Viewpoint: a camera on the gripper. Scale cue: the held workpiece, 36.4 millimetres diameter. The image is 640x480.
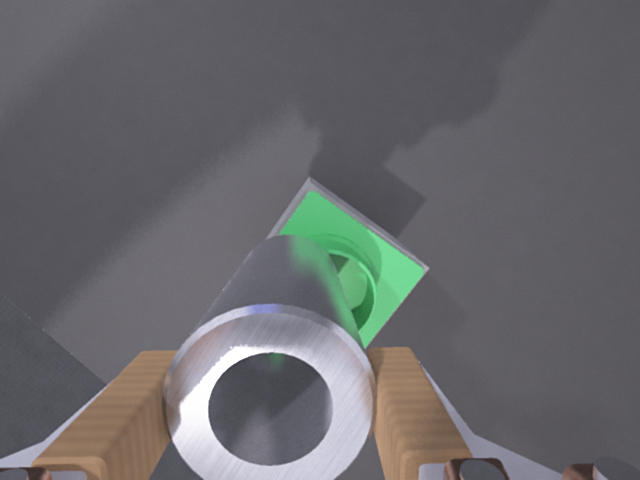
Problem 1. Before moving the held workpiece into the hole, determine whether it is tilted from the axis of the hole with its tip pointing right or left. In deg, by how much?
left, 0.6°
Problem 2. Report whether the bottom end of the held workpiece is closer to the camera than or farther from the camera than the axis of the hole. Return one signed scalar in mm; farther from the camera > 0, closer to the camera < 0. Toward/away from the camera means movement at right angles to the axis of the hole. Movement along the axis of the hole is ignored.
-9
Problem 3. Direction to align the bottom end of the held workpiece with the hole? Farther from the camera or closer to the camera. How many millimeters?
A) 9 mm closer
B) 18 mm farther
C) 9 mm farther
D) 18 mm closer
C
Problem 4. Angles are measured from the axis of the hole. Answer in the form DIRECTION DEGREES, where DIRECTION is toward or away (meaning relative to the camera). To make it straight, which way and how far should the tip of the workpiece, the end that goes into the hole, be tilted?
toward 2.6
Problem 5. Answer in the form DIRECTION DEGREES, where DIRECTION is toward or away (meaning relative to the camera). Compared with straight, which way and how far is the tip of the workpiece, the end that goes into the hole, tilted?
away 2.6
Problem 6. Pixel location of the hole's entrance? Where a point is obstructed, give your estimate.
[327, 299]
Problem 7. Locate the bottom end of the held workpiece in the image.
[288, 282]
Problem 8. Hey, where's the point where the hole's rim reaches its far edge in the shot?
[326, 342]
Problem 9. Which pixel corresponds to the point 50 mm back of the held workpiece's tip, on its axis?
[280, 341]
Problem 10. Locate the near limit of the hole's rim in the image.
[327, 253]
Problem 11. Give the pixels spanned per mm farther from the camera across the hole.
2.4
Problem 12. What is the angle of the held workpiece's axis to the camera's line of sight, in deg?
16.3°
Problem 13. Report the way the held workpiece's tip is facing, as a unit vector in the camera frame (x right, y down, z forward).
[-0.04, -0.16, 0.99]
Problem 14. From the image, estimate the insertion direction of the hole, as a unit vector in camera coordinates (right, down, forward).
[-0.03, -0.21, 0.98]
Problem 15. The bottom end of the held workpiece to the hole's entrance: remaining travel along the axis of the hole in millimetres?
5 mm
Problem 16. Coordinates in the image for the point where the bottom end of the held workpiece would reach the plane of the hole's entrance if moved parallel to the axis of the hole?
[289, 278]
